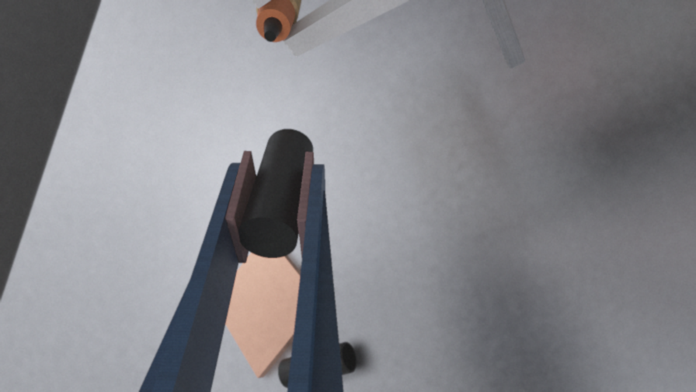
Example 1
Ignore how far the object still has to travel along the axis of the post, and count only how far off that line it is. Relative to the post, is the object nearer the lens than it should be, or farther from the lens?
Farther

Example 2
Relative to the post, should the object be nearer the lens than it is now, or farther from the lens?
Nearer

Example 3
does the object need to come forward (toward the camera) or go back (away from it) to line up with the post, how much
forward, 27 mm

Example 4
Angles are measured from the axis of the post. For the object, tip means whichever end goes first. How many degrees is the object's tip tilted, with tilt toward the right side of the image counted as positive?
3.2°

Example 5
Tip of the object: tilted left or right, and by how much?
Right by 3.2°

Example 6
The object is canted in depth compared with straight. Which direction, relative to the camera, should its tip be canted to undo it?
Toward the camera

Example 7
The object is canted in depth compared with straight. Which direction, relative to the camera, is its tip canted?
Away from the camera

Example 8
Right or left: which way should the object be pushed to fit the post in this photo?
It should be pushed to the left.

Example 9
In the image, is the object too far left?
No

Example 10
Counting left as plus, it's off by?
-14 mm
